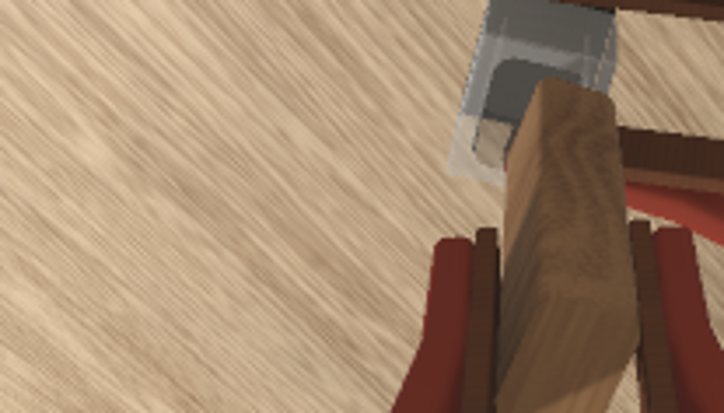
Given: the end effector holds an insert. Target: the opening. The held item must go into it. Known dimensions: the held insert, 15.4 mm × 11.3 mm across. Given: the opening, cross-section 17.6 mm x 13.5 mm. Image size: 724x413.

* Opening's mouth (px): (530,119)
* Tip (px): (560,132)
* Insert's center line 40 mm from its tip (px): (566,324)
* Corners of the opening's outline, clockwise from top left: (498,53), (593,76), (561,183), (468,162)
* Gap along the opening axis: 1.0 mm
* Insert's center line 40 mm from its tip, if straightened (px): (548,329)
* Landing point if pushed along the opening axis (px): (561,128)
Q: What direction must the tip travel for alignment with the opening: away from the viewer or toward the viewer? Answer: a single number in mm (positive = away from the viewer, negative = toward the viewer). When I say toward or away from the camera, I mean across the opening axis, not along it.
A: -1.1
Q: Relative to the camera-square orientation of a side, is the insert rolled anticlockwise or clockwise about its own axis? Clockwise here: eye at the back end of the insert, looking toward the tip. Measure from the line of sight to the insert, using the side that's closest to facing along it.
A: Clockwise
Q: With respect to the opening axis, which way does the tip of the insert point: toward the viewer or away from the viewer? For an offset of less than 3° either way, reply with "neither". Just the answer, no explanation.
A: neither
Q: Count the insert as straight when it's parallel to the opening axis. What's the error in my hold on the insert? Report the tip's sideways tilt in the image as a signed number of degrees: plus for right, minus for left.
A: -3°
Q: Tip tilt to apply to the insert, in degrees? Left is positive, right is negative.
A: -3°
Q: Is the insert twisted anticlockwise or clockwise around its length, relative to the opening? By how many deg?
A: Clockwise, 6°
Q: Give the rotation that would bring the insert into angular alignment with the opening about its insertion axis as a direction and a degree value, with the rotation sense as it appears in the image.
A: anticlockwise 6 deg
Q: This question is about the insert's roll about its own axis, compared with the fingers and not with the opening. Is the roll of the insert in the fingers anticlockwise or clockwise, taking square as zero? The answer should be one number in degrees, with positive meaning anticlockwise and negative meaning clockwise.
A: -23
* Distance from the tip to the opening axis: 4.5 mm
